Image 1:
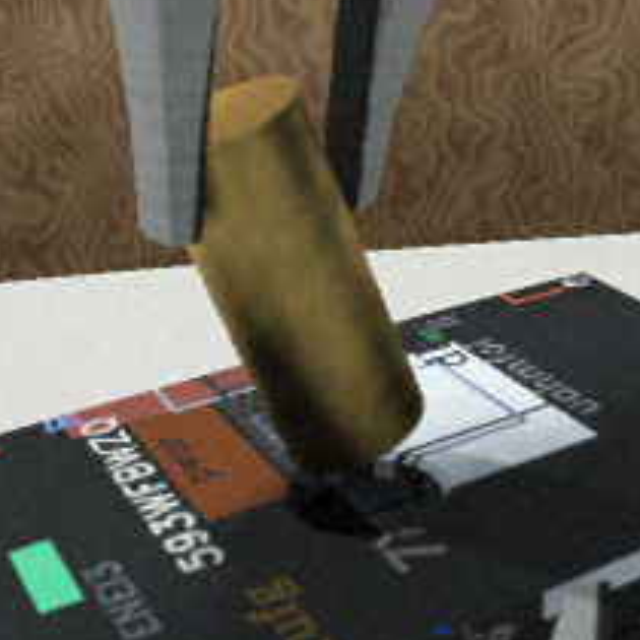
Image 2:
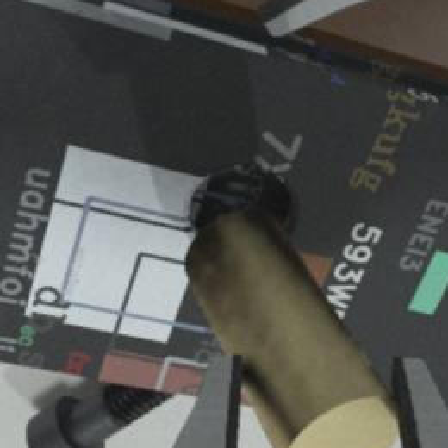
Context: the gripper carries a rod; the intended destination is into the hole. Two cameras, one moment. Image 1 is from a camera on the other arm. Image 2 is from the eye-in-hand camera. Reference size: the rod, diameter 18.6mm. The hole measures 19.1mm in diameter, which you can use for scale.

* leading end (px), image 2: (234, 253)
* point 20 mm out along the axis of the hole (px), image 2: (251, 277)
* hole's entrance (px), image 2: (241, 214)
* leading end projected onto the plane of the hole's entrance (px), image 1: (359, 476)
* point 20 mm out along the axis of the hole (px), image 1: (357, 346)
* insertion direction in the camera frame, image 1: [-0.03, 0.90, 0.43]
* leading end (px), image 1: (355, 423)
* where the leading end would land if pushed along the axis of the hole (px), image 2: (231, 230)
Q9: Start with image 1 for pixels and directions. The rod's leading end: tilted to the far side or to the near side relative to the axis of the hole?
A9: far side
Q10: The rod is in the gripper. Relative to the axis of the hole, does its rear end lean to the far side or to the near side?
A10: near side
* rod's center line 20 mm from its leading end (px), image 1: (295, 292)
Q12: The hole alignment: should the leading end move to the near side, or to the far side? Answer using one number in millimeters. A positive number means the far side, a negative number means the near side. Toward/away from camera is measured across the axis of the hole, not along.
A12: -3.6
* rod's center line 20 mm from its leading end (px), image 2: (279, 330)
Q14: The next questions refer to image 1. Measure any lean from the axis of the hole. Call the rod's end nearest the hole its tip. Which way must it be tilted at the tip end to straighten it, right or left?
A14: left
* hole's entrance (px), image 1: (368, 490)
